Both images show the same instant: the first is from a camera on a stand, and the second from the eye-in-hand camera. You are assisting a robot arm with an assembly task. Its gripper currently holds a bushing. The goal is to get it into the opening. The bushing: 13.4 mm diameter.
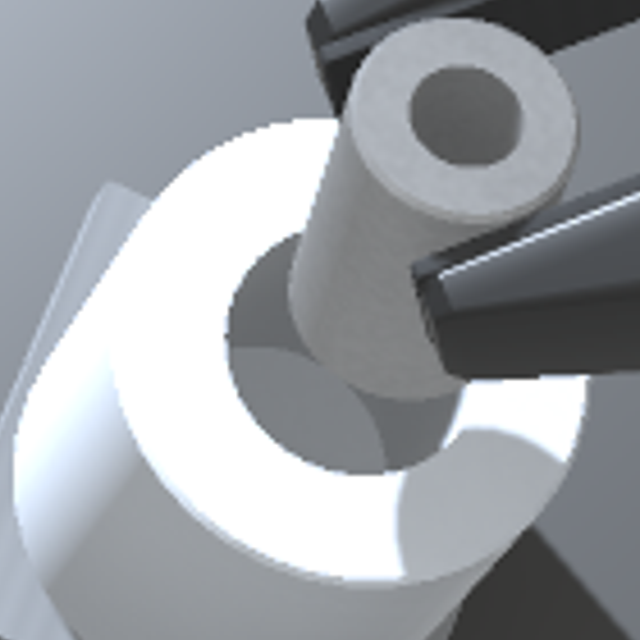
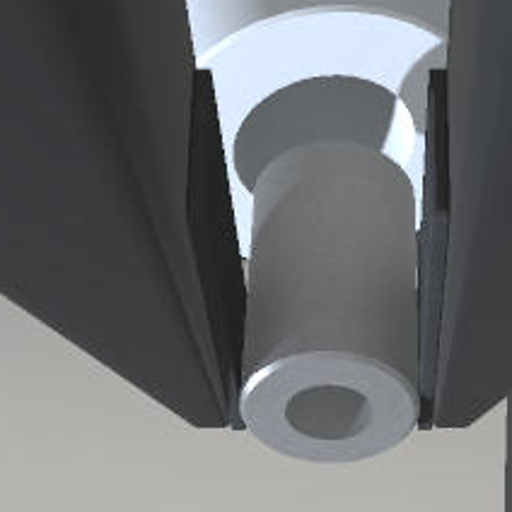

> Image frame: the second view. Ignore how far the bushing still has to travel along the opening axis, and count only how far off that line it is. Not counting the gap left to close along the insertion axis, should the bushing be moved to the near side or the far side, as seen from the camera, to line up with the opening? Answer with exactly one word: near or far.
far
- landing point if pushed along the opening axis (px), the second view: (319, 138)
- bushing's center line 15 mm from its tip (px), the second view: (331, 337)
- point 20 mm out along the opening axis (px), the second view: (364, 315)
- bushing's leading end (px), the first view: (400, 299)
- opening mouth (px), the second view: (324, 147)
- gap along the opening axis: 7.8 mm
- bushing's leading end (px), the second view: (334, 200)
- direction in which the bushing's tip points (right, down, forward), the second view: [0.00, -0.76, 0.65]
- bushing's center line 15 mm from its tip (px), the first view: (444, 179)
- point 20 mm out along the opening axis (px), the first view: (436, 245)
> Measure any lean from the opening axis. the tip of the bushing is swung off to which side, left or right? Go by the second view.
right
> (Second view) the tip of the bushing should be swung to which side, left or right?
left
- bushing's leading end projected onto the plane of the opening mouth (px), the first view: (369, 339)
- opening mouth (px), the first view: (355, 349)
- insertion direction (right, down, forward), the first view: [-0.35, 0.25, 0.90]
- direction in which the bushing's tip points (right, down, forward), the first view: [-0.27, 0.41, 0.87]
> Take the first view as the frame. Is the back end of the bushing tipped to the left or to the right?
left
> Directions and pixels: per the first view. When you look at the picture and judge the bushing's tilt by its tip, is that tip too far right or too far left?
The tip is too far right.
